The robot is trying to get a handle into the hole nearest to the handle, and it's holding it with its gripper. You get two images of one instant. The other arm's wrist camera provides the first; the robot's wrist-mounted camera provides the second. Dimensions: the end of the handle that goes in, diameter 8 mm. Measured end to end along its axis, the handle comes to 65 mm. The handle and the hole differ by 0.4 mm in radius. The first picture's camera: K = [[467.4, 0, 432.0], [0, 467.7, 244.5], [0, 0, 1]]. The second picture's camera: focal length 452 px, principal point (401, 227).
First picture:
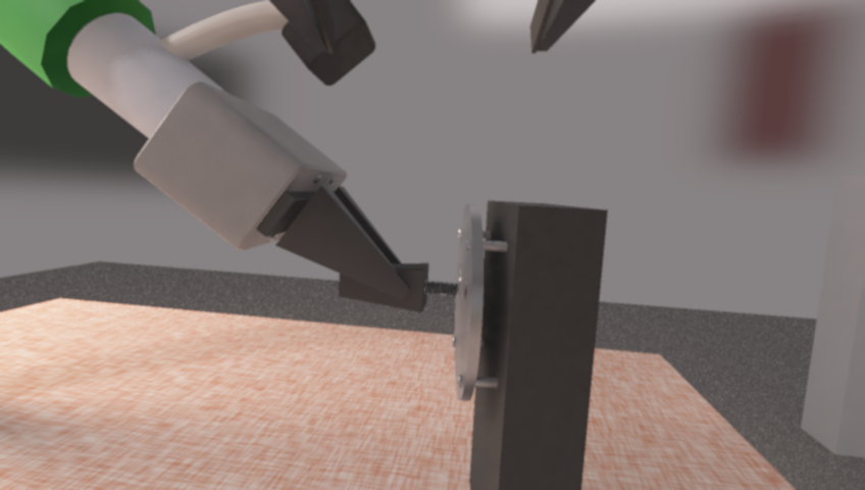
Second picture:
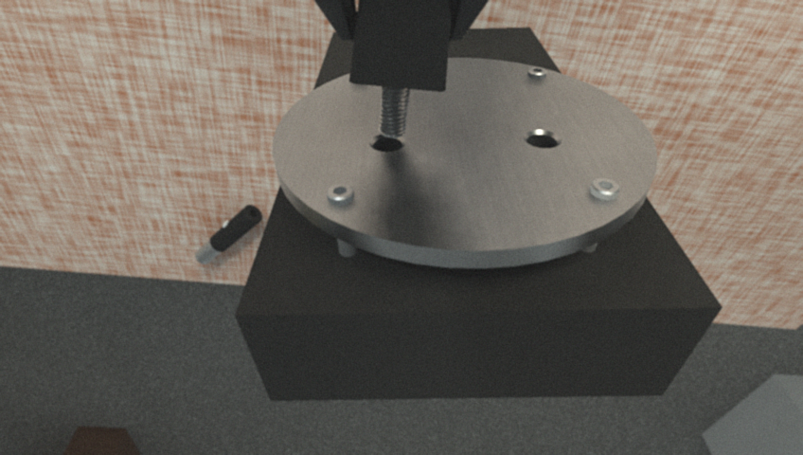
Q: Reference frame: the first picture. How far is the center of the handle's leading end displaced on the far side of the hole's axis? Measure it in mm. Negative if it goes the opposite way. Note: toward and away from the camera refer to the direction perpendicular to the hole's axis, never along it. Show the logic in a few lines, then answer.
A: The first picture: tip at (458, 289), hole at (465, 291)
The second picture: tip at (392, 131), hole at (387, 142)
Let g be the gap along the axis, d the offset away from the first picture's camera, and s the offset downward in the first picture
s ≈ -0.6 mm
In the first picture it looks 3.8 mm out along the axis: 1.0 g + 0.09 d = 3.8
In the second picture it looks 1.4 mm across the axis (right is positive): 0.99 d - 0.16 s = 1.4
Solving: g = 3.7 mm, d = 1.3 mm
=> 1.3
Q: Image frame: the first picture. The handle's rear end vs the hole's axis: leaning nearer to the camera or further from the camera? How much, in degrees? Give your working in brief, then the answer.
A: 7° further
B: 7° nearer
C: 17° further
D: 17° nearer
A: If it were straight, the handle would be seen about 86° from end-on
It's seen about 93° from end-on
Its rear end leans 93 - 86 = 7° further from the camera, so its tip points nearer to the camera
=> A
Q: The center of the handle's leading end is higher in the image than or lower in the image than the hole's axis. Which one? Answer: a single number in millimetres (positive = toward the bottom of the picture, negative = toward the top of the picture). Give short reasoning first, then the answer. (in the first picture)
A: Tip at (458, 289), hole at (465, 291)
Gap along the axis ≈ 3.7 mm
Pushed straight in, it lands at (465, 289)
Its miss has a component of 1.1 px toward the top of the picture
Scale that way ≈ 1.84 px/mm
Offset = 1.1 / 1.84 = 0.6 mm
=> -0.6
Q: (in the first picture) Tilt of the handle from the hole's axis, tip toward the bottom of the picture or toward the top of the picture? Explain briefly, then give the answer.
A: Tip at (458, 289)
50 mm back along its center line: (369, 282)
If it were straight, that would be at (367, 285)
The difference has a component of 2.6 px toward the top of the picture
At about 1.82 px/mm, that's 2.6 / 1.82 = 1.4 mm
Its rear end leans asin(1.4 / 50) = 2° that way, so its tip points toward the bottom of the picture
=> down
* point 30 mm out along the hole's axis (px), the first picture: (410, 288)
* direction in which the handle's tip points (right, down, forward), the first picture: [0.99, 0.07, -0.11]
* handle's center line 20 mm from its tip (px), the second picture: (398, 63)
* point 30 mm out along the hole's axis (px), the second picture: (382, 37)
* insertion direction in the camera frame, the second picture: [0.02, 0.76, 0.65]
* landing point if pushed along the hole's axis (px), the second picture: (392, 142)
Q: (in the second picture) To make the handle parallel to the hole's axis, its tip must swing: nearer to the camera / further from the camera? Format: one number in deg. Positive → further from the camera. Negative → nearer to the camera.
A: 0
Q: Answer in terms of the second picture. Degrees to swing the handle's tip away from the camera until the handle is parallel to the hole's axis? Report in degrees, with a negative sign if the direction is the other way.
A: 0
